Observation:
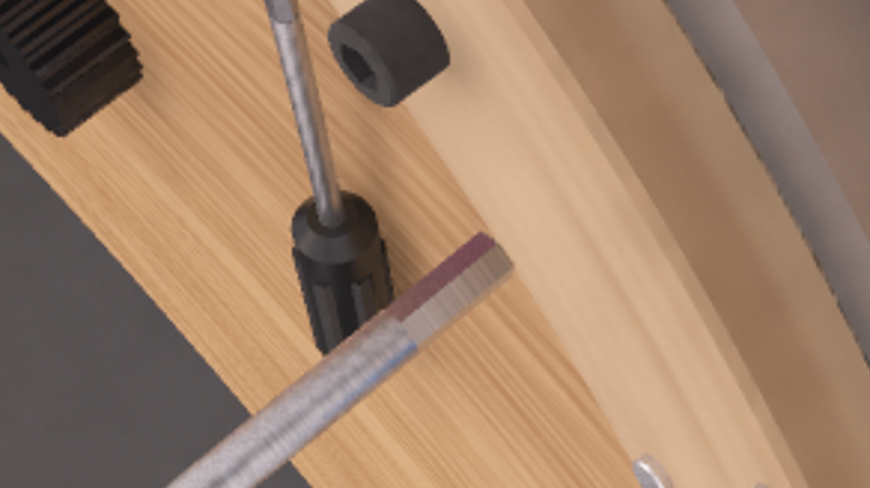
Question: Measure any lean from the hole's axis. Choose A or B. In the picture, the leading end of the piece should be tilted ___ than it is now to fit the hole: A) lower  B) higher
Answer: A
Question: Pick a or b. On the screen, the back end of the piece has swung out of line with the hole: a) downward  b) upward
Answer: a
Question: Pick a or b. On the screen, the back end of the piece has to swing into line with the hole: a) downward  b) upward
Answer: b
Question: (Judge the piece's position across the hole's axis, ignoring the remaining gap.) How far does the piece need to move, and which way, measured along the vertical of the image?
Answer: 17.8 mm toward the top
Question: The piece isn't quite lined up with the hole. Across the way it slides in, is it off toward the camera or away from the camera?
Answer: toward
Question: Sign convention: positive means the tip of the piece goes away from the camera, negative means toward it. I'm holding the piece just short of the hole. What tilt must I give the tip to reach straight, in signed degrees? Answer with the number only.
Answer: 7
